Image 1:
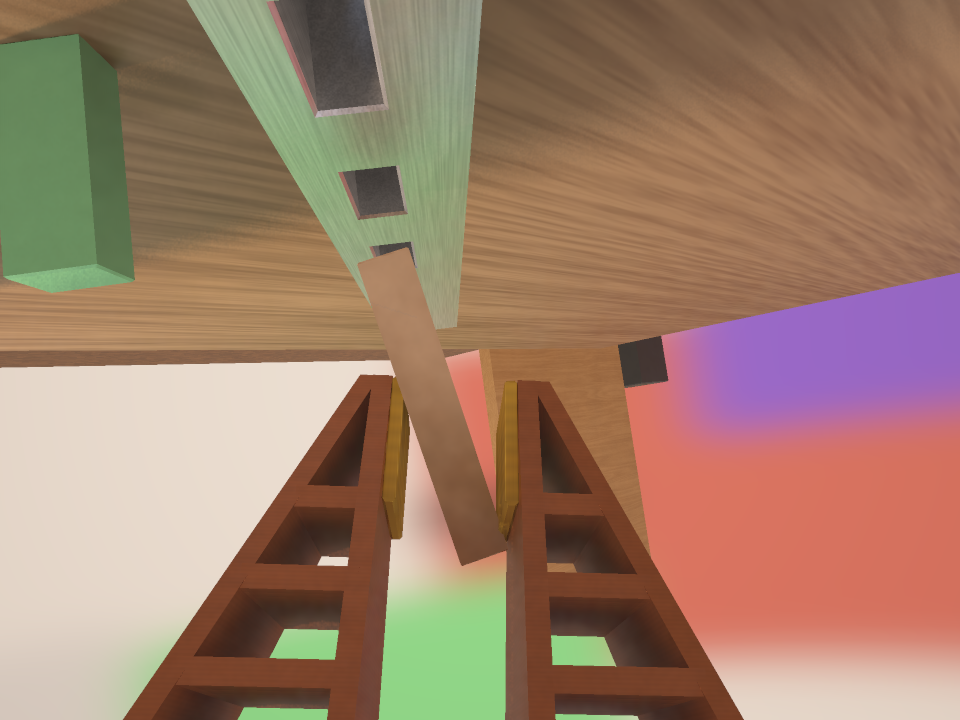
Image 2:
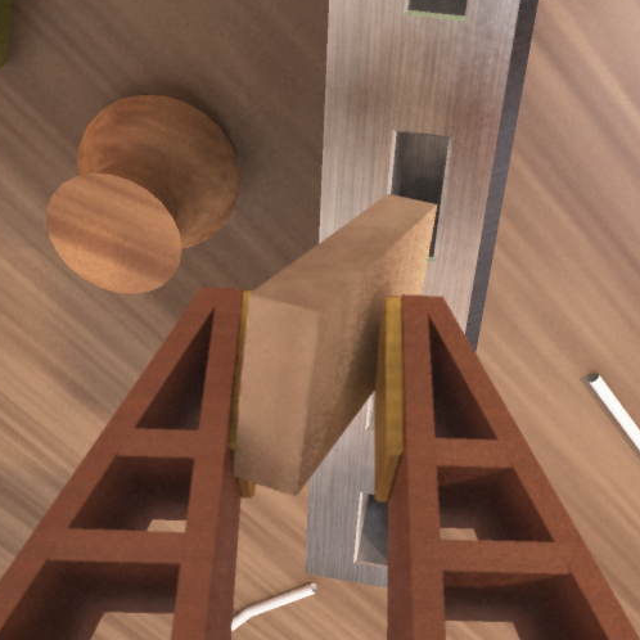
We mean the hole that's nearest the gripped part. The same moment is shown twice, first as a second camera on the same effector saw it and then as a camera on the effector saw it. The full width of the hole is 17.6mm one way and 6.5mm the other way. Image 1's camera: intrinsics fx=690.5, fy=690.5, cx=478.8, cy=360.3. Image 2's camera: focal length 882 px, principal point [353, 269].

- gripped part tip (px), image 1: [384, 255]
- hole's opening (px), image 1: [376, 195]
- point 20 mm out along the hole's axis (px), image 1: [394, 342]
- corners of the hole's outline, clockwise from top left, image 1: [342, 173], [395, 167], [405, 213], [360, 218]
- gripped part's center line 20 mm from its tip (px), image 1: [433, 402]
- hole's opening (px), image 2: [415, 198]
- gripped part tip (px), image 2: [401, 266]
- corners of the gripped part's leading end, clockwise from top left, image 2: [388, 193], [437, 204], [414, 336], [368, 323]
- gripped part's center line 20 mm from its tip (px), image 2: [347, 321]
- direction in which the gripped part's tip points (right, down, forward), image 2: [0.32, -0.29, 0.90]
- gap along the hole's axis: 9.4 mm
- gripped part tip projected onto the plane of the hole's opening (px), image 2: [410, 226]
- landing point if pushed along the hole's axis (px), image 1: [375, 183]

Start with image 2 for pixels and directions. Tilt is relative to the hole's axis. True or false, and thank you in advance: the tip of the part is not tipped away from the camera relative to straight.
False

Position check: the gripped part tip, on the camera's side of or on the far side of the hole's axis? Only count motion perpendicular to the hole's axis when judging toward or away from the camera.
far side

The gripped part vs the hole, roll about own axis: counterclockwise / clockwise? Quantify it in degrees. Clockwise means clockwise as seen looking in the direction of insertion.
1° clockwise

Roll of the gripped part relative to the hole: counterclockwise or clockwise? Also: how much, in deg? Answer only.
1° clockwise

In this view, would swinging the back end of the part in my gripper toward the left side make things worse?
Yes

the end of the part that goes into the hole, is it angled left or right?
right

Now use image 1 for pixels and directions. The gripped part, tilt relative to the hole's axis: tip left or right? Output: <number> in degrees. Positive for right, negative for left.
-12

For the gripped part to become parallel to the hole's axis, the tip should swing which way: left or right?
right
